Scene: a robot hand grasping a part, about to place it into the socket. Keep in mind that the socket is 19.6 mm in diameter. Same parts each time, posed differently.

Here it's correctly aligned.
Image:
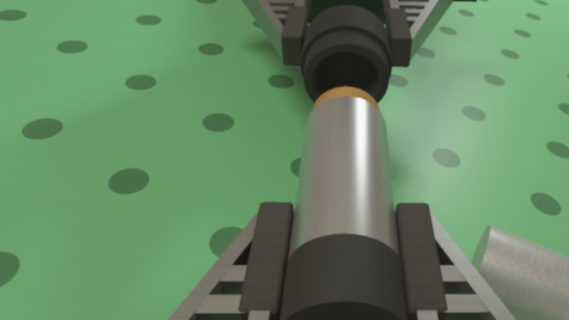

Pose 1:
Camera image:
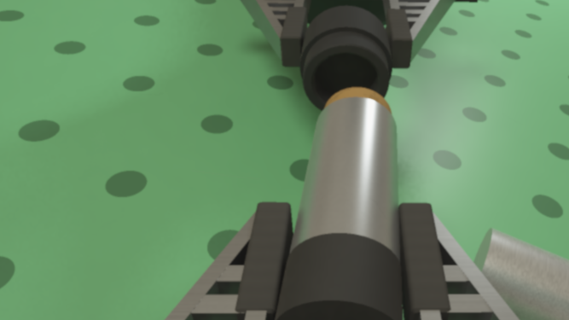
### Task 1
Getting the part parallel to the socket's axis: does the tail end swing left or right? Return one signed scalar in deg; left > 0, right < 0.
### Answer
-4
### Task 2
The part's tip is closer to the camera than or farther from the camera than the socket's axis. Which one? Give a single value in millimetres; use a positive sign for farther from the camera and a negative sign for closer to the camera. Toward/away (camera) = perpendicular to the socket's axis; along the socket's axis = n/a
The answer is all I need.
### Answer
1
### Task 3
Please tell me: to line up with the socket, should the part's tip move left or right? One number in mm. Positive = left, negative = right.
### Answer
3
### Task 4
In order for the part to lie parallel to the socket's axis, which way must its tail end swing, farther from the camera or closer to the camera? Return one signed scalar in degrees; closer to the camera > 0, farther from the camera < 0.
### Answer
0
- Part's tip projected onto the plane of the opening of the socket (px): (357, 85)
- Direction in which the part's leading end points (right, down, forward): [0.04, -0.59, 0.81]

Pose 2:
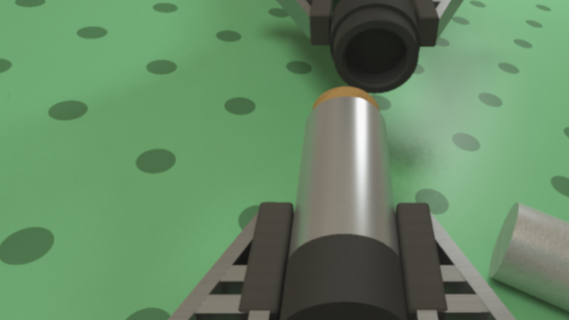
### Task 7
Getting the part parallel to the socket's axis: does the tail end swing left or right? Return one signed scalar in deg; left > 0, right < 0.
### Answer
0
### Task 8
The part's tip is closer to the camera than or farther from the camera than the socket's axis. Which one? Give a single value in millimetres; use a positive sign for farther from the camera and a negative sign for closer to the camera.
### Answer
5
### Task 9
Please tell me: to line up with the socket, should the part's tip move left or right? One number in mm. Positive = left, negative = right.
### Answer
-9
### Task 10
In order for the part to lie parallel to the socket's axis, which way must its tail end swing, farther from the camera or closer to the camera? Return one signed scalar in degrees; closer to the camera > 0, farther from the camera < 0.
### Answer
0
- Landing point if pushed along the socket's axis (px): (346, 72)
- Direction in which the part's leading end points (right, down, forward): [-0.02, -0.60, 0.80]

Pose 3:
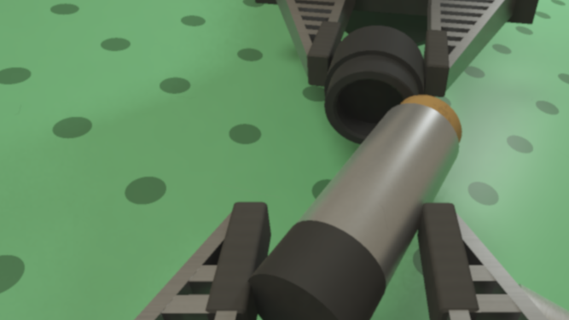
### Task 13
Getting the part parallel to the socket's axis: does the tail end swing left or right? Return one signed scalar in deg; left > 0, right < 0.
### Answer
-21
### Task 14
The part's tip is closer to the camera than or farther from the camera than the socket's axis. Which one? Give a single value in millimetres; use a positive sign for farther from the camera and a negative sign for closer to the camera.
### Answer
0
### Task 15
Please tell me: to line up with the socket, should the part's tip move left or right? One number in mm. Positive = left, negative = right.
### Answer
16
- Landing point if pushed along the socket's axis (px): (429, 116)
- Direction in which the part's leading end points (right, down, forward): [0.46, -0.52, 0.72]

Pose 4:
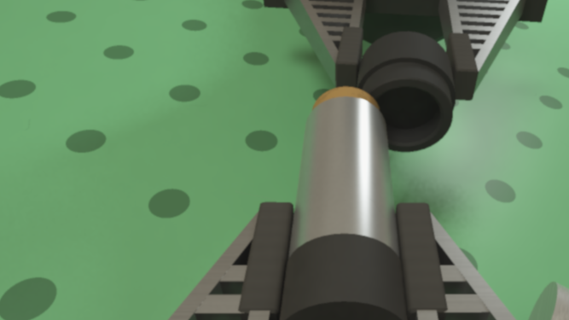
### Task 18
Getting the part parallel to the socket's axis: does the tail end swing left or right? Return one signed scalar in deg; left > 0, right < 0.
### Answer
5
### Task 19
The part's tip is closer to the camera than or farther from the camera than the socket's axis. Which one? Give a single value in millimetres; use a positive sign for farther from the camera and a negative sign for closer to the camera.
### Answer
-1
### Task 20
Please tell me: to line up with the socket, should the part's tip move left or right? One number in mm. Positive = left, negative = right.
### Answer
-17
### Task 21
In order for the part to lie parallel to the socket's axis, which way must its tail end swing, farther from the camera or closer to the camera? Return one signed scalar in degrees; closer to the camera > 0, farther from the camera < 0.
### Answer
-1
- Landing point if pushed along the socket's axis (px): (346, 110)
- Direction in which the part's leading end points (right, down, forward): [-0.02, -0.59, 0.80]

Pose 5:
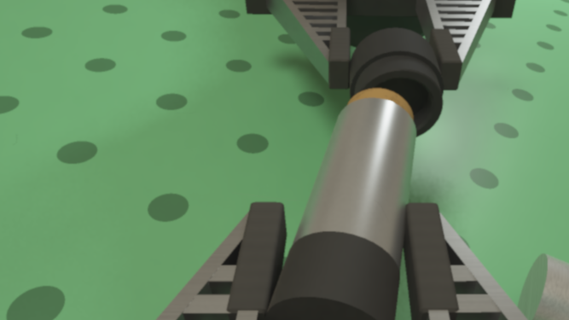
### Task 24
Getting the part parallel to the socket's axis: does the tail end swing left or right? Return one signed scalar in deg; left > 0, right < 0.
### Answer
-11
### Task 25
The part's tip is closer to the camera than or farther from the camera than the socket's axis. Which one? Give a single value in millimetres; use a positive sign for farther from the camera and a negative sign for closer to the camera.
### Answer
-5
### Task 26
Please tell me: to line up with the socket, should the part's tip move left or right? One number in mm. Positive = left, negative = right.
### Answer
-6
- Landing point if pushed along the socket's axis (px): (377, 97)
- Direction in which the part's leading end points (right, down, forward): [0.17, -0.58, 0.80]

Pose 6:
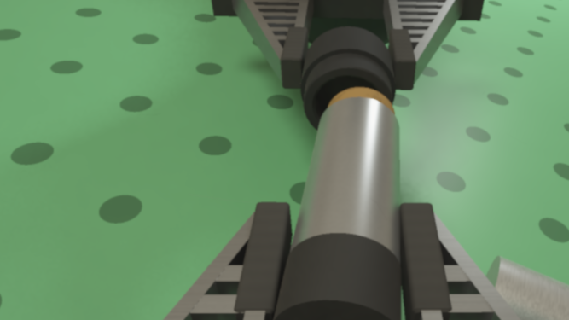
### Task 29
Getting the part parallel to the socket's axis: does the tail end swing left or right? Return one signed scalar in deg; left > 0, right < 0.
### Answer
-5
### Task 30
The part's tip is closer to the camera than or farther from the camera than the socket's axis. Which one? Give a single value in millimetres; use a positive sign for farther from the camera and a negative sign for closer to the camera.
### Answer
-2
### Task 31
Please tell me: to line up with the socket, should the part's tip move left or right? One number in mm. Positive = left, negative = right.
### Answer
4
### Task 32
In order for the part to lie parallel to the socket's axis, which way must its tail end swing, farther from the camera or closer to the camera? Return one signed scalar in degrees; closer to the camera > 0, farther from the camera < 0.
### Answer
1
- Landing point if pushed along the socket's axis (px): (360, 99)
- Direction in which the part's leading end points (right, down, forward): [0.06, -0.59, 0.81]

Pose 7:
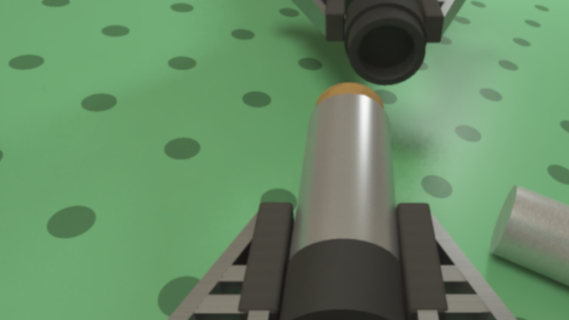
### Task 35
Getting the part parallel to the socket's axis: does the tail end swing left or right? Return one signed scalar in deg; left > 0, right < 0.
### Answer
-1
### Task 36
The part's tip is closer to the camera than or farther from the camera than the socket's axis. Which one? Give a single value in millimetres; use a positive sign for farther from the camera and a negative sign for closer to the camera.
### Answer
-3
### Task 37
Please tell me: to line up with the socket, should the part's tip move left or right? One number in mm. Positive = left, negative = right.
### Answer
-12
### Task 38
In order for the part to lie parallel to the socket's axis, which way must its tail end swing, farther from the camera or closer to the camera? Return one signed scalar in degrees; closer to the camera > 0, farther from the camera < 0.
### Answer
2
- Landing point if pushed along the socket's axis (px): (349, 48)
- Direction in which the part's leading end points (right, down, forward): [0.00, -0.63, 0.78]
